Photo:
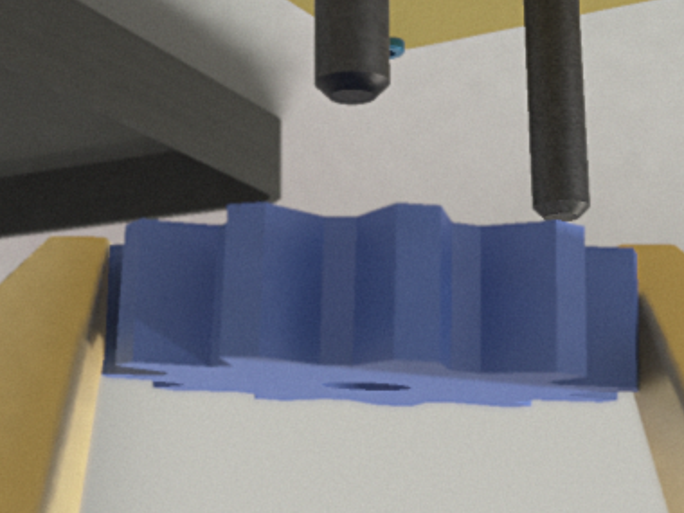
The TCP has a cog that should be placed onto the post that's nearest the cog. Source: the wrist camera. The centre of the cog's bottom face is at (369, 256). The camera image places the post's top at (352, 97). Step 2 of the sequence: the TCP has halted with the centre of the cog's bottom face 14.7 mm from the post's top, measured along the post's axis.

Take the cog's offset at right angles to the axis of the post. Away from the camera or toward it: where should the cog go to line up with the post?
Toward it
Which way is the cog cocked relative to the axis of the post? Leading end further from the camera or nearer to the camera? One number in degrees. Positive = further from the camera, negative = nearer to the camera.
-3
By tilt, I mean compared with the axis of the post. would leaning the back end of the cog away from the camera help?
no
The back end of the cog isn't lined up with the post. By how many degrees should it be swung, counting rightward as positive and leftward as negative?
+2°
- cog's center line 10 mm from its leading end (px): (366, 364)
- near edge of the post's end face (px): (352, 89)
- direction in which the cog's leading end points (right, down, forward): [0.04, -0.97, 0.25]
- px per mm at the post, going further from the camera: 3.4
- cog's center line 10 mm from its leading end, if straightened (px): (370, 364)
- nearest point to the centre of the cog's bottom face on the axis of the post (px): (352, 250)
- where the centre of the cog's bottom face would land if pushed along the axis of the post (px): (368, 105)
